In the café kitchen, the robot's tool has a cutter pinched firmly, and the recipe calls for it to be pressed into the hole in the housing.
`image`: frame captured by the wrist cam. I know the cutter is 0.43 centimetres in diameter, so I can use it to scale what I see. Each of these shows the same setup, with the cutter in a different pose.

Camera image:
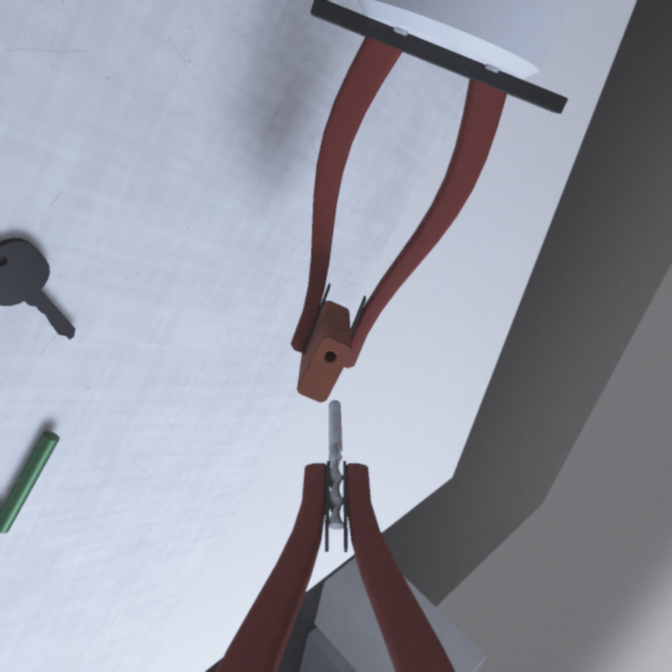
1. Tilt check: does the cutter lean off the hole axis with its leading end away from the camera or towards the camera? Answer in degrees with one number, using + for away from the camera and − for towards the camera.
0
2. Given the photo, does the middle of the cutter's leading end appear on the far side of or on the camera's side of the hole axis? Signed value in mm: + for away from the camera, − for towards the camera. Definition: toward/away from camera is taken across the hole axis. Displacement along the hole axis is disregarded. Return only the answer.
+4.2
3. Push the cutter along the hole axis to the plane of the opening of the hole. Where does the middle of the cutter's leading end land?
(335, 366)
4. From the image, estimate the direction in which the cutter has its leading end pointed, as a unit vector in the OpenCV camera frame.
[-0.01, -0.35, 0.94]

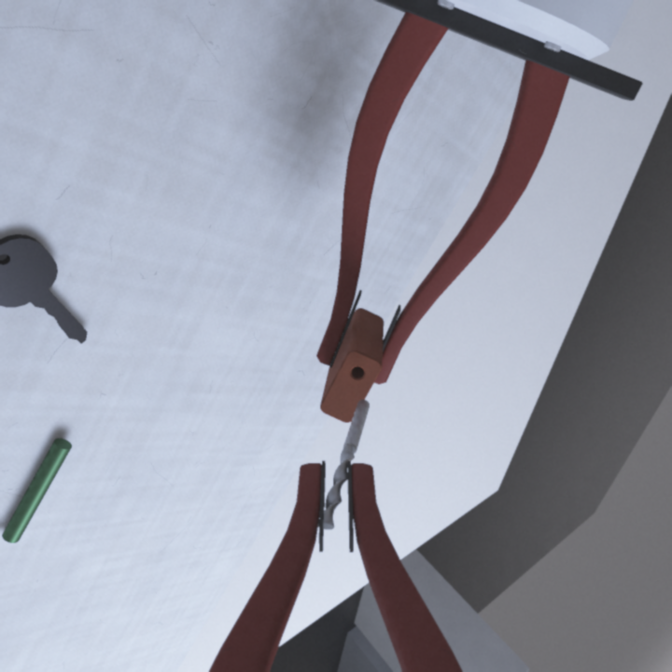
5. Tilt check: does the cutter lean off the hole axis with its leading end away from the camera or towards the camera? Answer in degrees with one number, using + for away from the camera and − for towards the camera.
-1
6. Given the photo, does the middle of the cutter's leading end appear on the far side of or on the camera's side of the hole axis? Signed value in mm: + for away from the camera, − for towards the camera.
+8.0
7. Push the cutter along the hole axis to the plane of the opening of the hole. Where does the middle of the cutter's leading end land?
(364, 394)
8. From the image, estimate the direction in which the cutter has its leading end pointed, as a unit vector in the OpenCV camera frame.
[0.19, -0.36, 0.91]

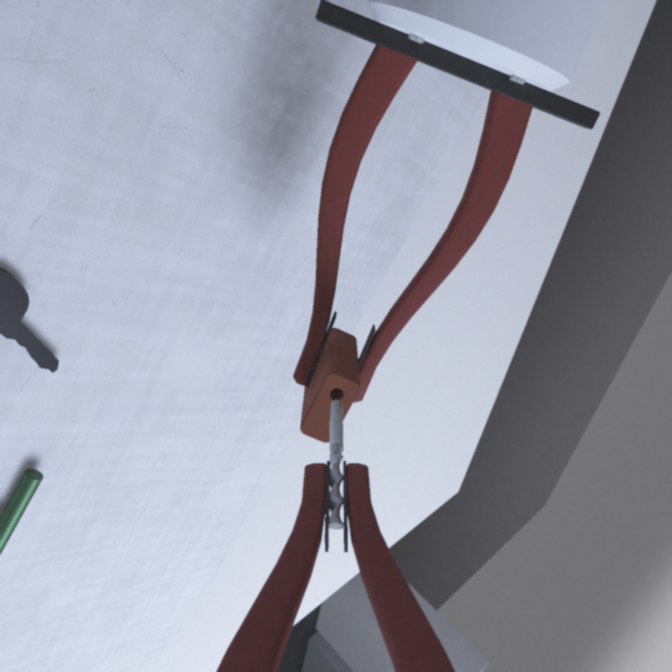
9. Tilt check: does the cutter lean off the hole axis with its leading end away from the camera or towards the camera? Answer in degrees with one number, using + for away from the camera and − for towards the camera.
0
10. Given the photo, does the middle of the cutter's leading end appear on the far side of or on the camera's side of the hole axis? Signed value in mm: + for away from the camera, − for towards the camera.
0.0
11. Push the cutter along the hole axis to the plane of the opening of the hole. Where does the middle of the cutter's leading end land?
(336, 394)
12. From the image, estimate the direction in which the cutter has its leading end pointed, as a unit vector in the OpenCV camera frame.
[0.01, -0.35, 0.94]

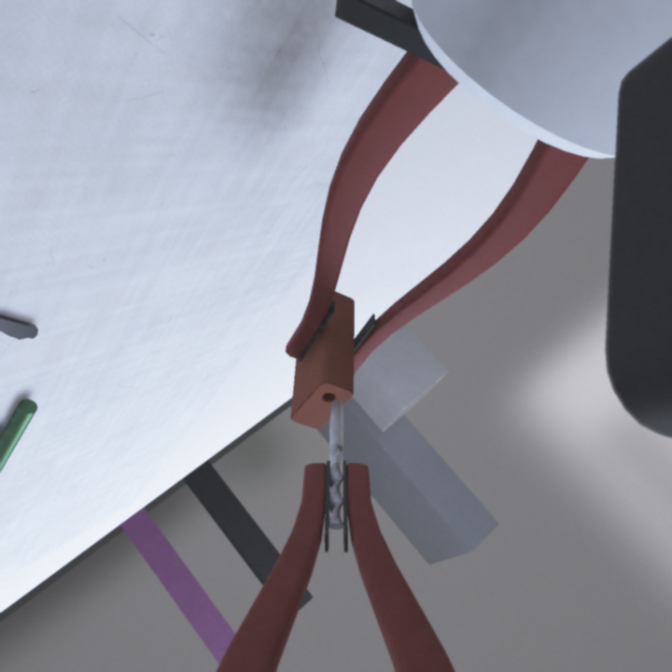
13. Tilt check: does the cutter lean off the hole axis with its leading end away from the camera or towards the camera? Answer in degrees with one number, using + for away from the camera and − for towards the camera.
+27
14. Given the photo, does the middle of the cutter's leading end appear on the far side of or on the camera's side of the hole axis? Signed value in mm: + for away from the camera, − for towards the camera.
-1.9
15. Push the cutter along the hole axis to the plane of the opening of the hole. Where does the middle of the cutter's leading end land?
(337, 394)
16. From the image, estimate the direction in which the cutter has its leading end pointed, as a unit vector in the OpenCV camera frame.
[0.01, -0.35, 0.94]

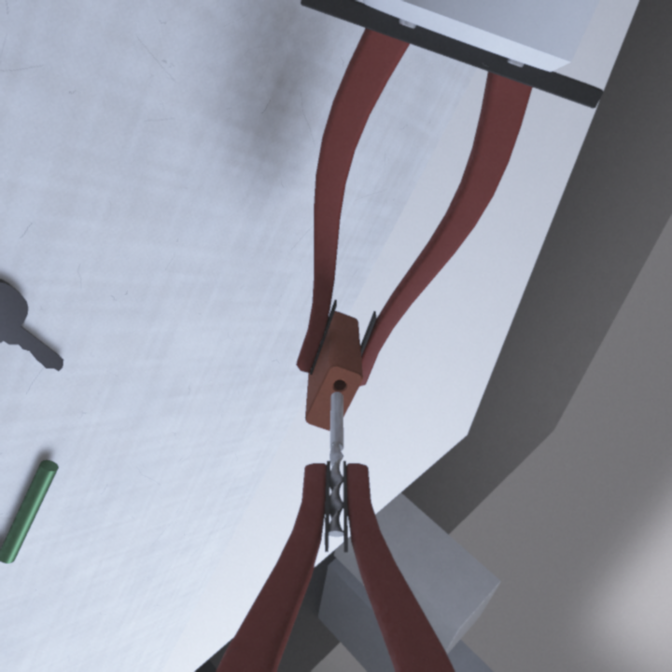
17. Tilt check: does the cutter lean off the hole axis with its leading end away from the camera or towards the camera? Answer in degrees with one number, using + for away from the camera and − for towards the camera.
+1
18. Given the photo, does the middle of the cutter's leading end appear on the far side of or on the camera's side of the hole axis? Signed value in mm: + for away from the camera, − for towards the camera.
-2.2
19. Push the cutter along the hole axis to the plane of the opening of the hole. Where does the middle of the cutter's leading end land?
(337, 380)
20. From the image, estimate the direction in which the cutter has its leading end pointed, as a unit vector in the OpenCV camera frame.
[0.01, -0.43, 0.90]

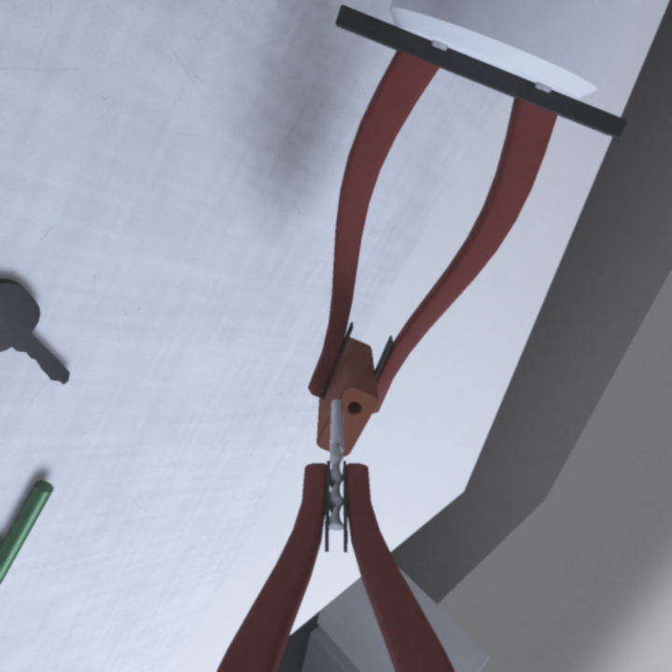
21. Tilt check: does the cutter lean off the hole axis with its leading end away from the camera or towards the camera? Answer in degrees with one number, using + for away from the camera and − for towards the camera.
0
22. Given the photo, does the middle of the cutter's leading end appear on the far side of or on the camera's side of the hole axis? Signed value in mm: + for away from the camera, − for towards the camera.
-3.0
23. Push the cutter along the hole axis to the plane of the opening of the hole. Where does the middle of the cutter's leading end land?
(337, 400)
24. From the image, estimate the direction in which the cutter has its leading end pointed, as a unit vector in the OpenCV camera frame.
[0.01, -0.36, 0.93]
